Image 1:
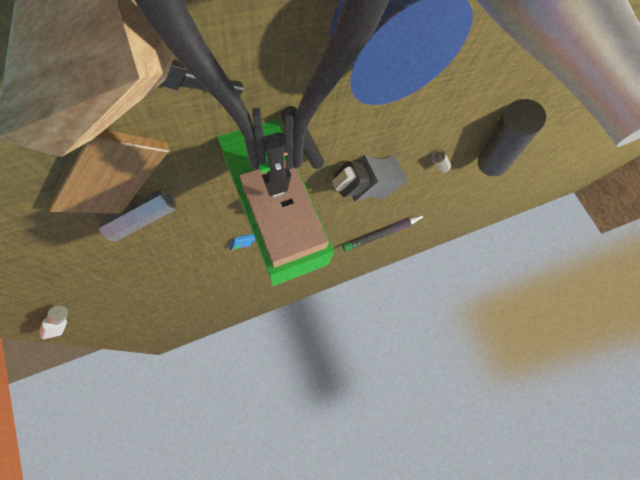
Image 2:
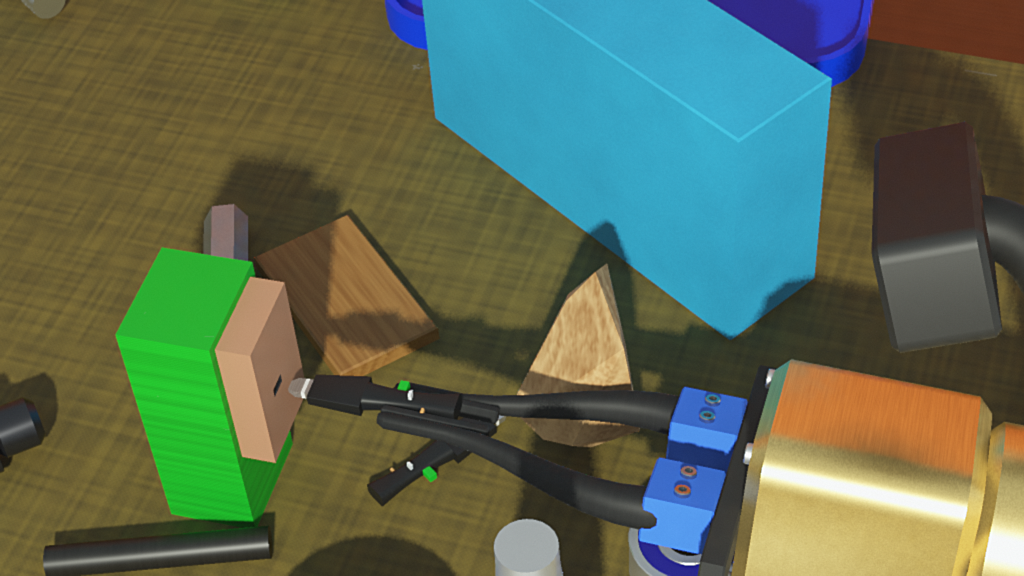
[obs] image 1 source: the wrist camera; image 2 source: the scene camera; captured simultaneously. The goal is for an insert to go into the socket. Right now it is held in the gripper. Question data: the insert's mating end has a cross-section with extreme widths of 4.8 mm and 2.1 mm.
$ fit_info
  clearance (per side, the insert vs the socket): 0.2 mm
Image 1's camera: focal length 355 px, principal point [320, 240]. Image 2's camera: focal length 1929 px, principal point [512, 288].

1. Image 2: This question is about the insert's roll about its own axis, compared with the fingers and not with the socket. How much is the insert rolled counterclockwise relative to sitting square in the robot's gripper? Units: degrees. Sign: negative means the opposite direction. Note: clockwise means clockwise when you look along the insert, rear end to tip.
16
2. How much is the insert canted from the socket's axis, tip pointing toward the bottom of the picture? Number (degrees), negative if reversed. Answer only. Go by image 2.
2
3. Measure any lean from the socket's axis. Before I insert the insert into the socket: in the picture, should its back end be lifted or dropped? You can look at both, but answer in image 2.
Dropped
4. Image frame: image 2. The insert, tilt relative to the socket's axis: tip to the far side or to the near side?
far side
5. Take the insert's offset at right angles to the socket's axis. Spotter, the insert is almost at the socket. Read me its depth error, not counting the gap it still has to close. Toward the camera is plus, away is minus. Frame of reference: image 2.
-4.5 mm
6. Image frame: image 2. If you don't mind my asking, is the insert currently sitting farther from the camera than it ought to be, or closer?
farther
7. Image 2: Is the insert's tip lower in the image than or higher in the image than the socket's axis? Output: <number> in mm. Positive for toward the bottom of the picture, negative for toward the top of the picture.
-0.3
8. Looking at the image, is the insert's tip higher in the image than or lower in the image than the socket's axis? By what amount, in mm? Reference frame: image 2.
higher, 0.3 mm
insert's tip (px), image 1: [277, 196]
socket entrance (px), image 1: [287, 202]
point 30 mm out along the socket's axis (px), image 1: [286, 168]
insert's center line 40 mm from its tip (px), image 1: [274, 149]
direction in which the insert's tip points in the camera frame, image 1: [-0.09, 0.26, 0.96]
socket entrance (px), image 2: [277, 385]
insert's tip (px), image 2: [290, 386]
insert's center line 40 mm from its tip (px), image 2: [437, 405]
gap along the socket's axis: 1.9 mm
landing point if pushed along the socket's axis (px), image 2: [283, 385]
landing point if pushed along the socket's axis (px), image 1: [278, 198]
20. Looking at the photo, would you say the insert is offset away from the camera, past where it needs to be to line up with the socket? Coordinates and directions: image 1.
Yes
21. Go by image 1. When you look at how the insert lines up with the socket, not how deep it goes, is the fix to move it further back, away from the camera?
No
